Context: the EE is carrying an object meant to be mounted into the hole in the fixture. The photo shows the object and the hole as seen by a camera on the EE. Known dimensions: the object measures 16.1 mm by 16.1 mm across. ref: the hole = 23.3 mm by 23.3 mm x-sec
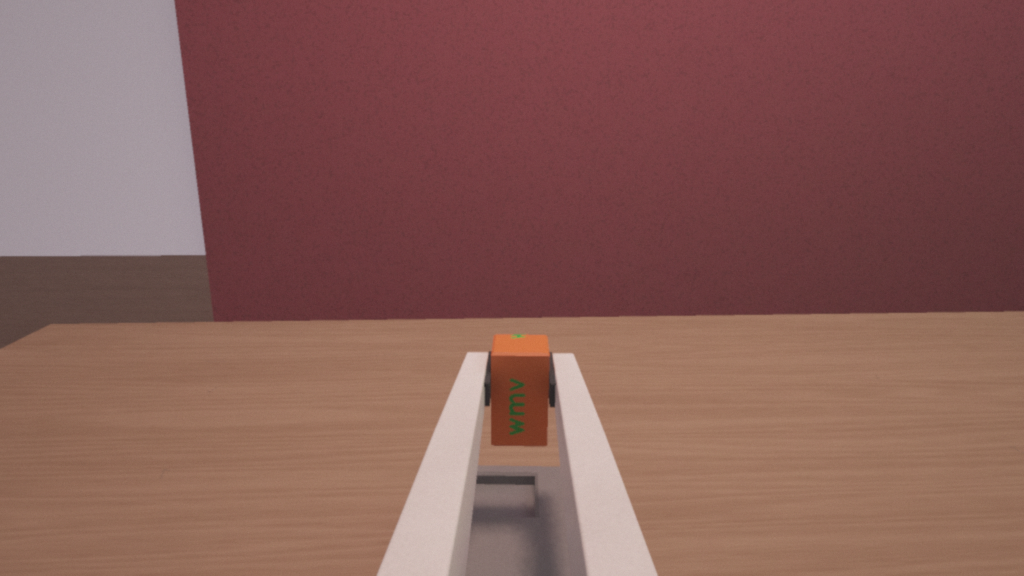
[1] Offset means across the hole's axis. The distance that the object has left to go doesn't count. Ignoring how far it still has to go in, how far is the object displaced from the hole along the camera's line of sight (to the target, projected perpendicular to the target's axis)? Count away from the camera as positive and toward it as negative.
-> -8.0 mm
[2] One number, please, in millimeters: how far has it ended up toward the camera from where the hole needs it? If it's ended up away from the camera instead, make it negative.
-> +8.0 mm
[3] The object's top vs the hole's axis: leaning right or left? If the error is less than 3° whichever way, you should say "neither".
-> neither
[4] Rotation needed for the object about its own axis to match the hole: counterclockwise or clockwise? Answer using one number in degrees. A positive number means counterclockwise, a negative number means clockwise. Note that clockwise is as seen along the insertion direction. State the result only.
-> 0
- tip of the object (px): [519, 433]
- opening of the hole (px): [499, 493]
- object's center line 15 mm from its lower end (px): [519, 387]
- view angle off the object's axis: 62°
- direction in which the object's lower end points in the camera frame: [-0.01, 0.96, 0.26]
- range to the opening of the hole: 21.3 cm
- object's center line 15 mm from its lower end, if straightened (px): [519, 387]
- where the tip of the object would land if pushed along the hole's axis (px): [518, 508]
